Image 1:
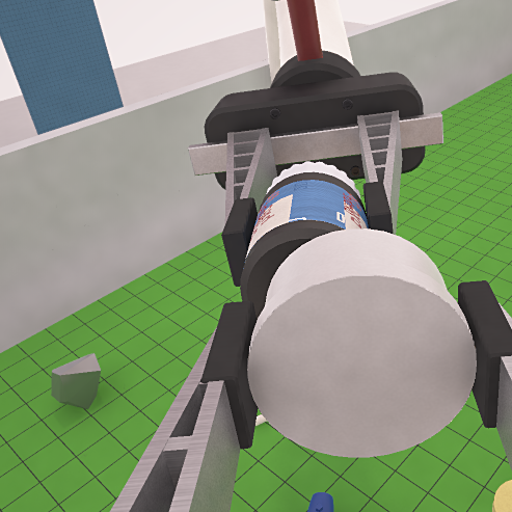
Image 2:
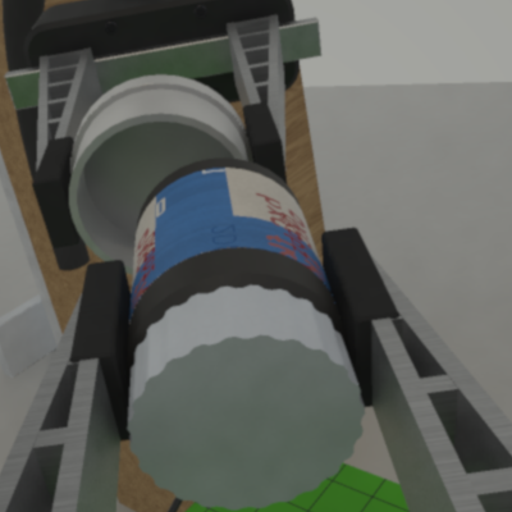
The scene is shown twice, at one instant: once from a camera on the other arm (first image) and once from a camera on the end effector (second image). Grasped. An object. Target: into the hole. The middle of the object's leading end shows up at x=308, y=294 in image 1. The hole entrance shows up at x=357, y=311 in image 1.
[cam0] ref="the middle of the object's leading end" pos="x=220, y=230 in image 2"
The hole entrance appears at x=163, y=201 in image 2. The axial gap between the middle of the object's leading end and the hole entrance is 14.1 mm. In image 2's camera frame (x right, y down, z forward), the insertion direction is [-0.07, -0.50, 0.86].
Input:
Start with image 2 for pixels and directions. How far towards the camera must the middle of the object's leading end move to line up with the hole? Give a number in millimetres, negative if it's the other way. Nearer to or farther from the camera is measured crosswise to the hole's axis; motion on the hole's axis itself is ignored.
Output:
+0.8

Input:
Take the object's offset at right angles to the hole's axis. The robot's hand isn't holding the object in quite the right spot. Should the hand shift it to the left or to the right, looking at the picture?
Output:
It should shift it to the left.

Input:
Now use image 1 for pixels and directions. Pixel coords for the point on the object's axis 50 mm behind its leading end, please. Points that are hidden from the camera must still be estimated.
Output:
x=312, y=219

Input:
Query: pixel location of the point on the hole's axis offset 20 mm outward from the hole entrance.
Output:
x=353, y=271

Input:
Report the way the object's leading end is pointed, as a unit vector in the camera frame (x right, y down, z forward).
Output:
[0.03, 0.48, -0.88]

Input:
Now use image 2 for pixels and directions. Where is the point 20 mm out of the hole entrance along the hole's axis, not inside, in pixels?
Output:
x=162, y=244

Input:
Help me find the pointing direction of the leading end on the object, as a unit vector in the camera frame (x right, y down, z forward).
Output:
[-0.07, -0.50, 0.86]

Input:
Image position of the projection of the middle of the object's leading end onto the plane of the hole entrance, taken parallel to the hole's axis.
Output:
x=216, y=201

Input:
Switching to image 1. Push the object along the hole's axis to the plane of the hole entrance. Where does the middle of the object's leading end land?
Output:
x=307, y=324
